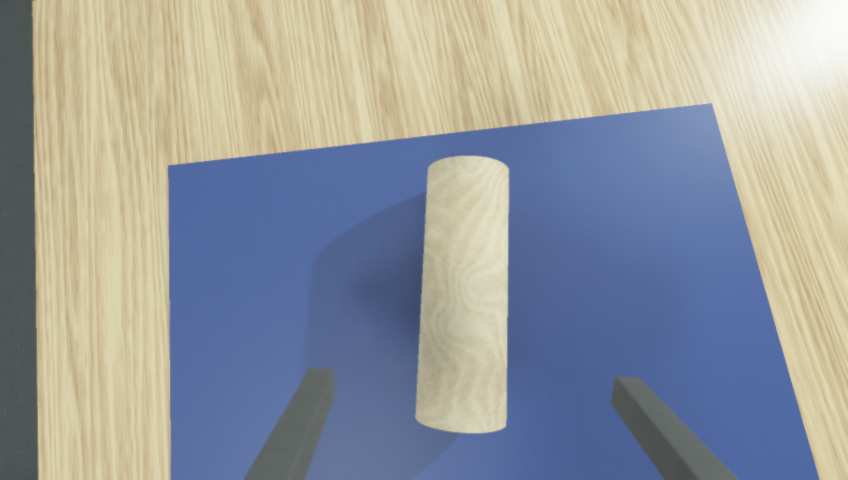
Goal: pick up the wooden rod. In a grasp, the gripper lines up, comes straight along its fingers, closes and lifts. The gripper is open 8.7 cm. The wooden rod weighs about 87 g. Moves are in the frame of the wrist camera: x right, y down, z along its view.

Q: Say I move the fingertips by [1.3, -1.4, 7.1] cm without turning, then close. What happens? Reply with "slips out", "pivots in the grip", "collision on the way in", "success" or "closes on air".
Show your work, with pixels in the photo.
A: Open fingertips: [393, 303] and [570, 308]
Their height above the table: 1.1 cm
Way in: clear.
The fingers overlap it by 3.4 cm from their tips.
Width at the pads: 3.9 cm
Once gripped, the pads press on it head-on.
Weight: about 87 g
Center of mass: [464, 288]
The pads can hold that.
Answer: success

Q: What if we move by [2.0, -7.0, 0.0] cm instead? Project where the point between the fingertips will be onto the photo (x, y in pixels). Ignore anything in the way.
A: [538, 163]
